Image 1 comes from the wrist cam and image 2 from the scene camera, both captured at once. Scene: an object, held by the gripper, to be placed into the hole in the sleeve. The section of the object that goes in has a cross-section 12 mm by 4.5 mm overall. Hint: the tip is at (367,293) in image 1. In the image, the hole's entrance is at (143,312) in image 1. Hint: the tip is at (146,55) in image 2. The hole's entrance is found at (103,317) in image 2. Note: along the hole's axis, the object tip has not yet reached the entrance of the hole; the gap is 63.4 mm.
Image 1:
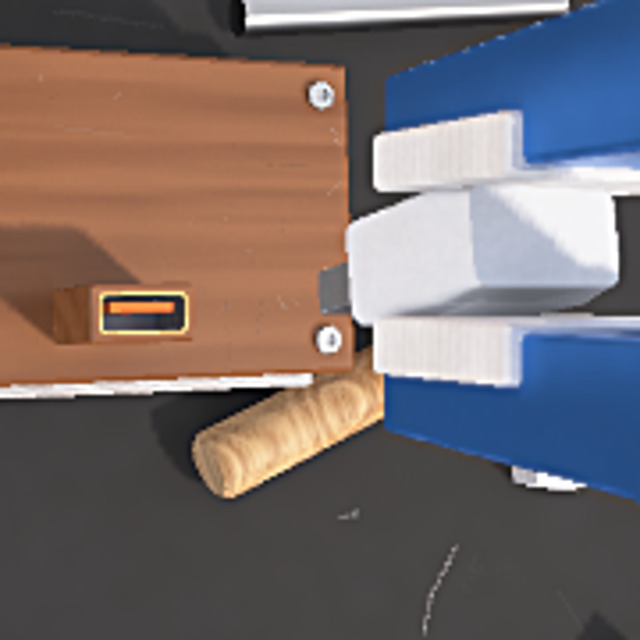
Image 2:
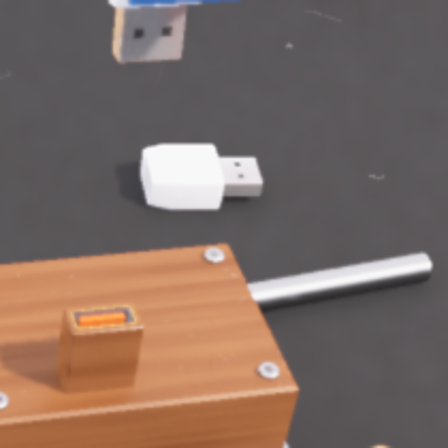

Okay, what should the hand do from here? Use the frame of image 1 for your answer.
Swing the object's back end 6 degrees toward the bottom of the picture, pivoting on its tip. Move the object 1.0 mm nearer to the camera. Then slide it straight in.
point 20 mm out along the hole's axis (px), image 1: (198,307)
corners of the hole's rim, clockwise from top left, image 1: (101,295), (184,294), (185,329), (102,331)
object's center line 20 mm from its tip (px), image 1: (471,260)
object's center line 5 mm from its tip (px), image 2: (149,30)
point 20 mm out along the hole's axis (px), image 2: (114,242)
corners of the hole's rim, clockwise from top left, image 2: (71,312), (129,306), (135,322), (78,328)
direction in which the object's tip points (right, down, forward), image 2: [-0.06, 0.74, 0.67]
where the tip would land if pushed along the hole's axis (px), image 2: (108,316)
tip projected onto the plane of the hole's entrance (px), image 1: (150,312)
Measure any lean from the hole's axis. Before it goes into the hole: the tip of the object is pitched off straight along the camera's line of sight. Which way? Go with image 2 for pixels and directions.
Toward the lens
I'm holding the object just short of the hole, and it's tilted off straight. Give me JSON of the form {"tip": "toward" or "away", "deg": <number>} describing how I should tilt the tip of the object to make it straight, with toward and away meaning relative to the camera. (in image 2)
{"tip": "away", "deg": 6}
